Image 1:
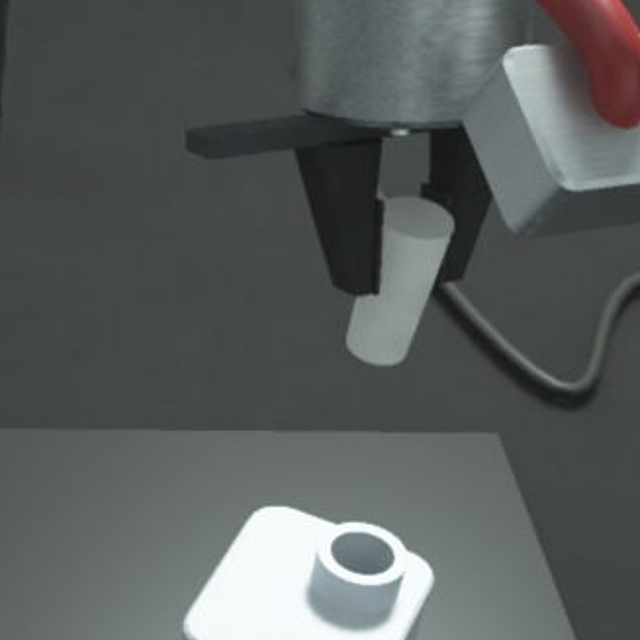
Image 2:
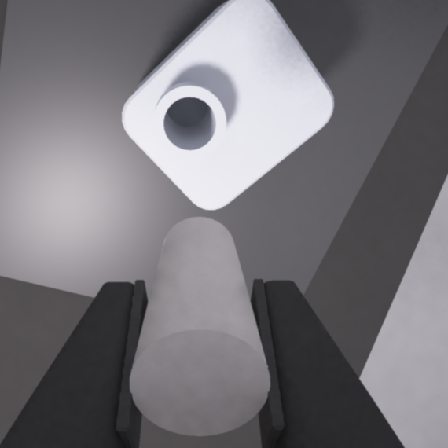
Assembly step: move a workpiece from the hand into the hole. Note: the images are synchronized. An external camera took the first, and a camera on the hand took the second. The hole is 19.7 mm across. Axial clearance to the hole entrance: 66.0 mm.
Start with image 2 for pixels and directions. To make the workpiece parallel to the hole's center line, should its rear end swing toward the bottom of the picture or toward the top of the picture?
Down
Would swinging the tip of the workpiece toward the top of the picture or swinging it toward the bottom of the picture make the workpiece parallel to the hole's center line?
Up
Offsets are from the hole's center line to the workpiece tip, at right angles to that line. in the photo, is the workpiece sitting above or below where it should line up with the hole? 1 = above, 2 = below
2
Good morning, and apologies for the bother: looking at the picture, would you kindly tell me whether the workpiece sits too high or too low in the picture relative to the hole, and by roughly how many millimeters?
Too low, by 17.0 mm
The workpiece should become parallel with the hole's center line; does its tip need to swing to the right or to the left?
Left
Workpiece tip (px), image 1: (376, 345)
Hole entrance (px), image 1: (362, 553)
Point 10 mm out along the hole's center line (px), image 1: (368, 528)
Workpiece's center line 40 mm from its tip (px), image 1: (413, 229)
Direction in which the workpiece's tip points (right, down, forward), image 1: [-0.11, 0.71, 0.70]
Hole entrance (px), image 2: (189, 124)
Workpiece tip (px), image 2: (198, 250)
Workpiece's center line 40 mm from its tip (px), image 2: (199, 368)
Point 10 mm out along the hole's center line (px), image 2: (190, 130)
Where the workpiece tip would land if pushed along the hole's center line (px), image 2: (190, 168)
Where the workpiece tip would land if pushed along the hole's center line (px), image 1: (335, 517)
